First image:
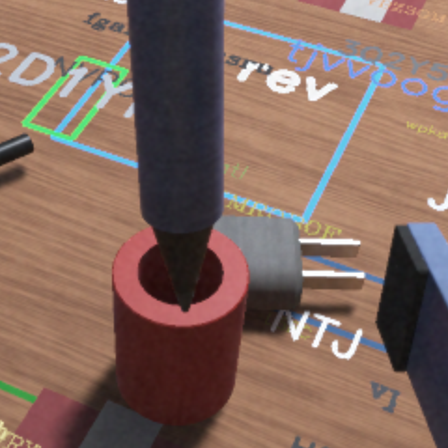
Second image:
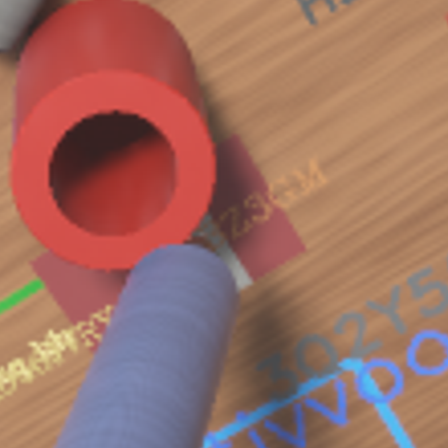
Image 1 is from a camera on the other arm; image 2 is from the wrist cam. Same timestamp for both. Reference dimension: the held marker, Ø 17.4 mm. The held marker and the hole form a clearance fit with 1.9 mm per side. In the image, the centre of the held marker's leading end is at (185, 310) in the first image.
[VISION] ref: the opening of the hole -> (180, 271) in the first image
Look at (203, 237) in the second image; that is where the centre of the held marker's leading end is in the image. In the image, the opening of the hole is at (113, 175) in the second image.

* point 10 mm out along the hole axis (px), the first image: (181, 244)
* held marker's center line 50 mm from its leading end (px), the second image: (162, 355)
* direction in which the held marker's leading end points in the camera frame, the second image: [0.19, -0.52, 0.83]
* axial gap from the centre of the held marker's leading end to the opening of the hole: 6.5 mm
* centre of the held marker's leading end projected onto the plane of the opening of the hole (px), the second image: (200, 222)
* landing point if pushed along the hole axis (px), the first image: (184, 326)

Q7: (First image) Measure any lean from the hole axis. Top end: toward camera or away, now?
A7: away

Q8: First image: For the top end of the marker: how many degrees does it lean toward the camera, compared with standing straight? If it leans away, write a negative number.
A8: -10.7°

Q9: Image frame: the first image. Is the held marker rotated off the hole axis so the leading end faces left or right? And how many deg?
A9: right, 3.6 degrees

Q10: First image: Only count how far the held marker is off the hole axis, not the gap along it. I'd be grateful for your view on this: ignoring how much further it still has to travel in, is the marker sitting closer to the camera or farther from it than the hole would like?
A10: closer

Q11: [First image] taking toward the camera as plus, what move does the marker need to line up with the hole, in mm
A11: -16.8 mm

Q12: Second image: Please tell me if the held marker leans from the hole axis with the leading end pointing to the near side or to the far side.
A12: far side
